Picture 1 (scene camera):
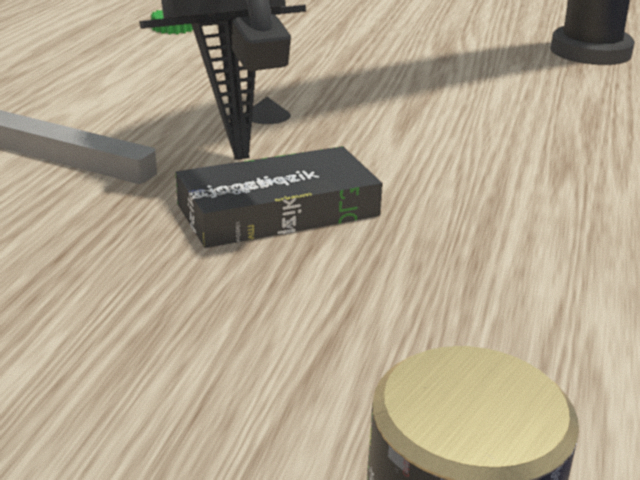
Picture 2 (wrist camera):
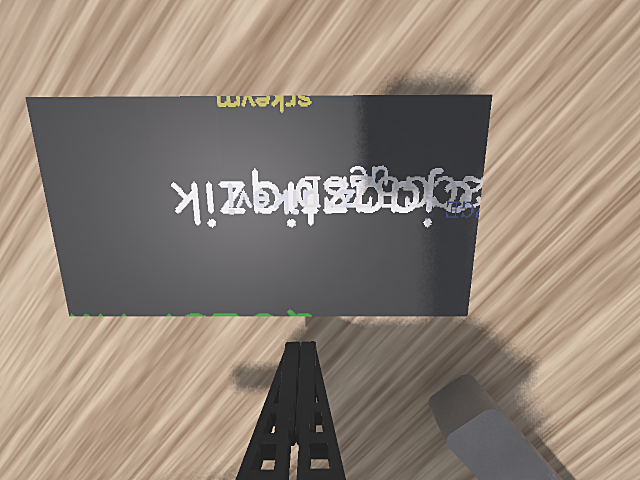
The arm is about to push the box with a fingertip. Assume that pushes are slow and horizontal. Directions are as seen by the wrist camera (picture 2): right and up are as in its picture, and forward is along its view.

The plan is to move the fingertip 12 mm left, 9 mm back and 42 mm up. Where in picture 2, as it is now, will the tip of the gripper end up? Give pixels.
[265, 234]

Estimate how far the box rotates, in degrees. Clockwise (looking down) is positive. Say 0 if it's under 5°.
0
